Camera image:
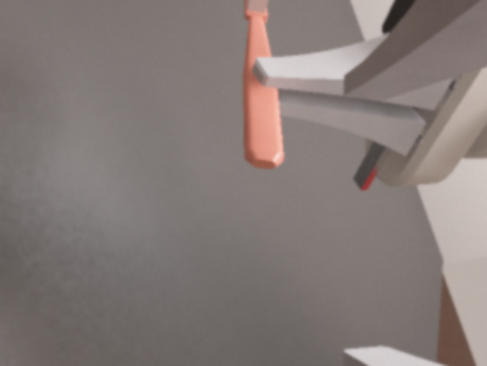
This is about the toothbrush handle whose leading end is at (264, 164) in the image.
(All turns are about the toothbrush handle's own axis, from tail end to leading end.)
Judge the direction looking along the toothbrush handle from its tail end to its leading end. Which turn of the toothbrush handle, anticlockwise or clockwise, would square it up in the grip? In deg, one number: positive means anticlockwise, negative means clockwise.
5.8
